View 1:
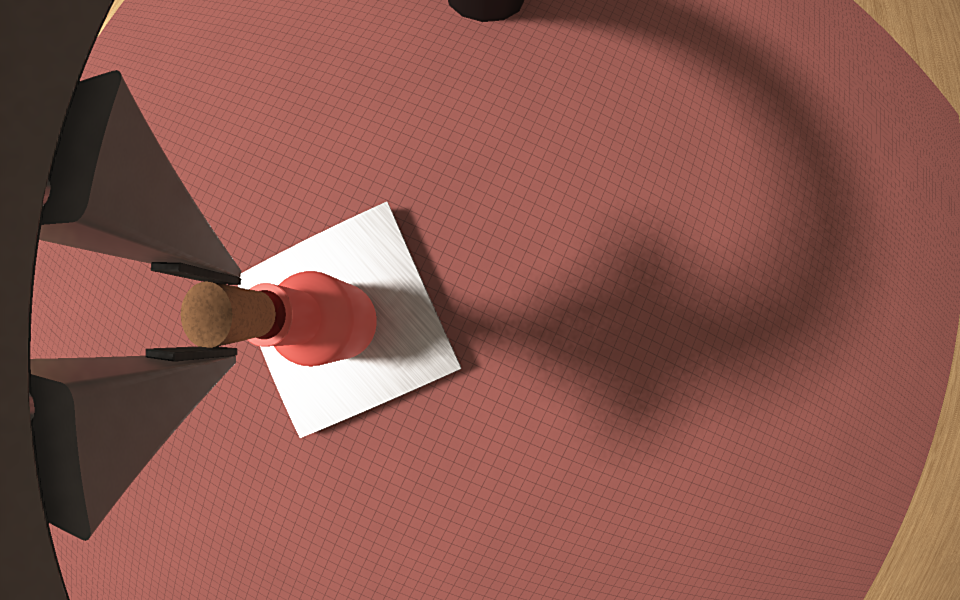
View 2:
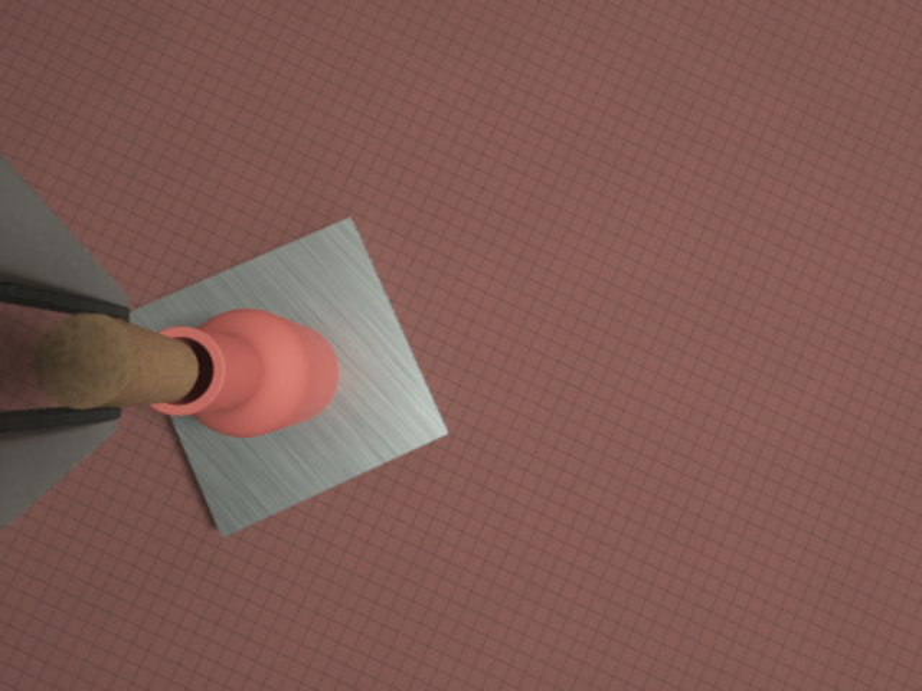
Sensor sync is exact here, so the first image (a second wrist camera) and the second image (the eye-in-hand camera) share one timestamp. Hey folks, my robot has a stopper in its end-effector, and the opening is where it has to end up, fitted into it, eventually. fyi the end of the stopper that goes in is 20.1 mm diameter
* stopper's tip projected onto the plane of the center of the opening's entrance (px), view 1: (263, 314)

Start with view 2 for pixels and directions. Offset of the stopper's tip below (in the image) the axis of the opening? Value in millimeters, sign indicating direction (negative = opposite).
0.0
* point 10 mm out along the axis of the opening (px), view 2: (162, 370)
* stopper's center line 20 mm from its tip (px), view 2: (126, 365)
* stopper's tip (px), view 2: (165, 370)
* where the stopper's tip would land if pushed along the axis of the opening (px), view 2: (178, 370)

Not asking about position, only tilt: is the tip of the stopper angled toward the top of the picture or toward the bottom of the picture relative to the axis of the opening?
down

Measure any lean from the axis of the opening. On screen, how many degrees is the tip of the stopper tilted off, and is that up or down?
3°, down
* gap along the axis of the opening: 8.2 mm
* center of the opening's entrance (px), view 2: (179, 370)
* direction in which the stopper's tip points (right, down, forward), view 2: [-0.05, 0.11, 0.99]
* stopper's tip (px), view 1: (255, 313)
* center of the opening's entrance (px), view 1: (263, 314)
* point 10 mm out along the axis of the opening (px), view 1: (253, 313)

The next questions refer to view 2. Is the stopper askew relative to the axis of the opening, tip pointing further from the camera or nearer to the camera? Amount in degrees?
1° further

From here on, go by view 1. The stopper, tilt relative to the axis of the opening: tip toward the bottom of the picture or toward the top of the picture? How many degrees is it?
3° up
